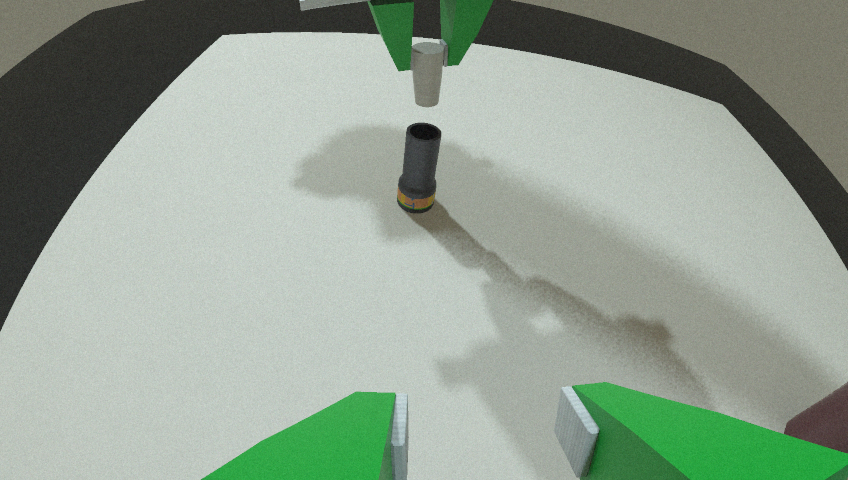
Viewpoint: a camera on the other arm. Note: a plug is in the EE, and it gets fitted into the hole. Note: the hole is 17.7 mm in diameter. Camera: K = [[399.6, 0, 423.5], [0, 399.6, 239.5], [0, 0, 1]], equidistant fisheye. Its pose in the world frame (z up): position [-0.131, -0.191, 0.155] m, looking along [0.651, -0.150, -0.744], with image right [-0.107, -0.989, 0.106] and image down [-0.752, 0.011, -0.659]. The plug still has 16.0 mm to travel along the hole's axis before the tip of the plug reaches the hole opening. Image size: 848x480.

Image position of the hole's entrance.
(424,131)
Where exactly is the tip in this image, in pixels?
(426,101)
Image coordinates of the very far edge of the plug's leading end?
(427,95)
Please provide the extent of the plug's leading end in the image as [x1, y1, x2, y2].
[415, 95, 438, 107]
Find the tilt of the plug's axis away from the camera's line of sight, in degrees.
60
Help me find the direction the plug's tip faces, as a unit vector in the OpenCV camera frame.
[-0.01, 0.64, 0.77]
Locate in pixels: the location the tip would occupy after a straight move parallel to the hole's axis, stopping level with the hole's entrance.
(424,122)
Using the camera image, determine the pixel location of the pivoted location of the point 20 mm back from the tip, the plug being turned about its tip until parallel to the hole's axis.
(430,72)
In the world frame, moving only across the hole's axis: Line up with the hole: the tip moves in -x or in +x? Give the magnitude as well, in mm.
11 mm -x
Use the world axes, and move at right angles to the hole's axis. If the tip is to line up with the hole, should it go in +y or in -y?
+y
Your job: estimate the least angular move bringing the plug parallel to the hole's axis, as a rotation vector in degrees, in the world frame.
[6, 1, 0]
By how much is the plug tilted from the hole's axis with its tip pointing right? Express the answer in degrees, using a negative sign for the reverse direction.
5
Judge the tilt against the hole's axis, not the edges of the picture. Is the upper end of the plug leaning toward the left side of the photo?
Yes
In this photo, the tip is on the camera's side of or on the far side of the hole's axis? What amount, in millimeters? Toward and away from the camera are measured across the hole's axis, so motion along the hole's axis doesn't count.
11 mm to the far side
